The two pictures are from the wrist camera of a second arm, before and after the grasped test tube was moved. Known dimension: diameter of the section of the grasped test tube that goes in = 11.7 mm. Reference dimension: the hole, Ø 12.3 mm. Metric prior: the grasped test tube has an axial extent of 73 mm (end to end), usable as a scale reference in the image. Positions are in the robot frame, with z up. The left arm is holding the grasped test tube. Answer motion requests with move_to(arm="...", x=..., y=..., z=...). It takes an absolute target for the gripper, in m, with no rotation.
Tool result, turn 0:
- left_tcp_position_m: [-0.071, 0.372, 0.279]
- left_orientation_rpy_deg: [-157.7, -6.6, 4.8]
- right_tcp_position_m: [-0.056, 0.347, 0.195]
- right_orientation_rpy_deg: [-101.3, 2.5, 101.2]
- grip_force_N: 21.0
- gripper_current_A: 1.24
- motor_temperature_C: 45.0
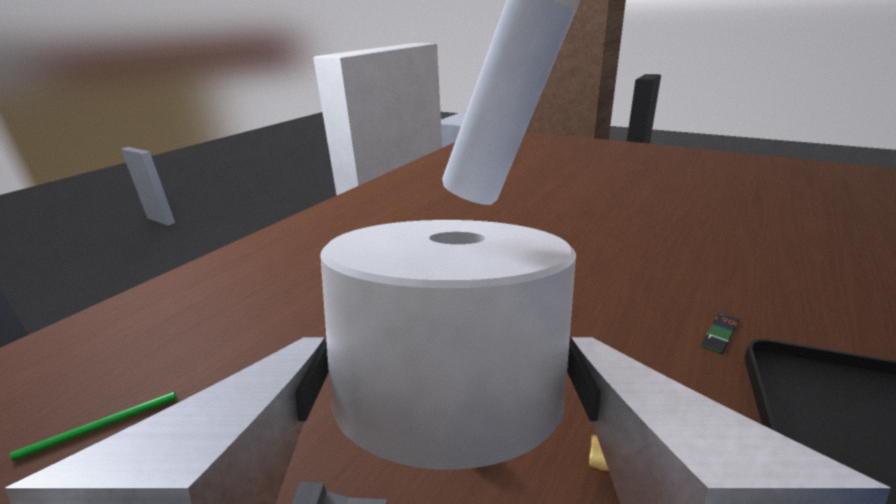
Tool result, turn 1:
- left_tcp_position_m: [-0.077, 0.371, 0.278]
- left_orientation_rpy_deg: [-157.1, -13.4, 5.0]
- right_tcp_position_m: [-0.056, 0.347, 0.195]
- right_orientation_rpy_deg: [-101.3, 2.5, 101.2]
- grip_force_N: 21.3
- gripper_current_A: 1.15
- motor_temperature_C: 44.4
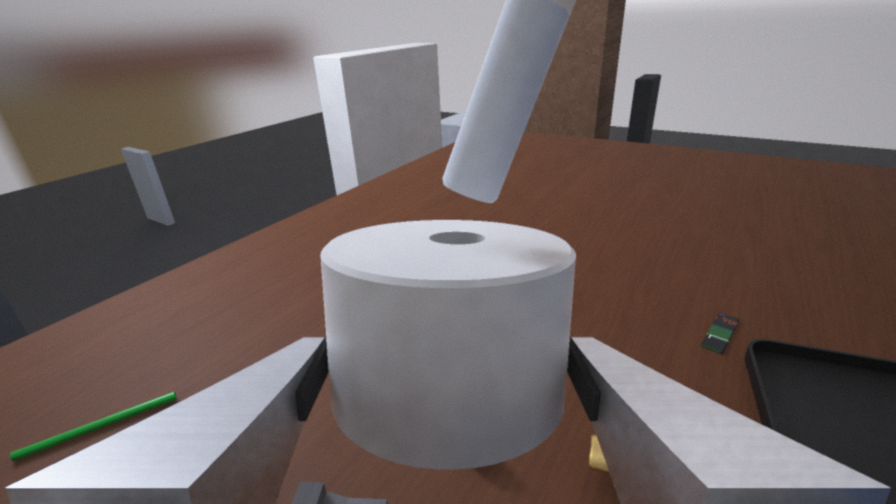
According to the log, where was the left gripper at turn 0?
[-0.071, 0.372, 0.279]
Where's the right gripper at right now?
[-0.056, 0.347, 0.195]
